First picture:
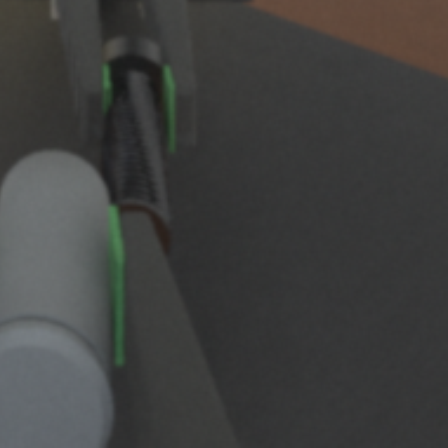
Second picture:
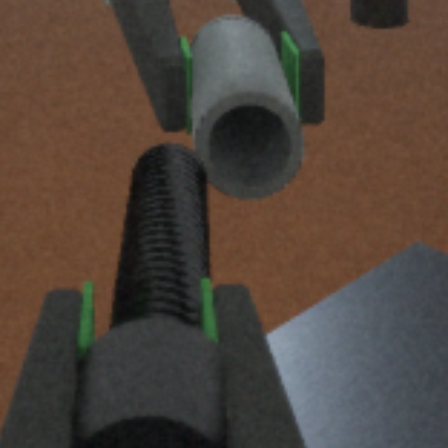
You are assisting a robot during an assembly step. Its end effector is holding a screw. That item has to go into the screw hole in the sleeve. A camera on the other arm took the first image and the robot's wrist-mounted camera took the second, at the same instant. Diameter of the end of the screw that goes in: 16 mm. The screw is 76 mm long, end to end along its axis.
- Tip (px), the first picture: [134, 238]
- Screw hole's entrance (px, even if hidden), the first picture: [54, 204]
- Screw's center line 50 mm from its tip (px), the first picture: [132, 116]
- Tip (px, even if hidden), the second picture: [169, 179]
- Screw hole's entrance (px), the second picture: [249, 145]
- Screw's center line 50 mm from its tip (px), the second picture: [159, 350]
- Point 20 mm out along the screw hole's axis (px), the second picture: [260, 197]
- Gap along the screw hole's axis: 0.4 mm
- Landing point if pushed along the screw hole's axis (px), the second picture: [169, 178]
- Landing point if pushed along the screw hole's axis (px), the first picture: [134, 239]

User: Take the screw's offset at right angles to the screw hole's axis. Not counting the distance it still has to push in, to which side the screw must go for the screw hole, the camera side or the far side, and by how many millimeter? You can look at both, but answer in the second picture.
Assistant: To the camera side, 4.9 mm.

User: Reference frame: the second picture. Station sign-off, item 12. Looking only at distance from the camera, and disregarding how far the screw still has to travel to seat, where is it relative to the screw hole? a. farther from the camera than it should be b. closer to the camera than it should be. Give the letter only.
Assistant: a

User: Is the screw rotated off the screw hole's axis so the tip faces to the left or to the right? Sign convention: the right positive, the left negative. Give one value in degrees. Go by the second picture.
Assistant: 2

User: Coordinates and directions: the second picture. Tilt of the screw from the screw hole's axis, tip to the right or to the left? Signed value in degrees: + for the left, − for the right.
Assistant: -2
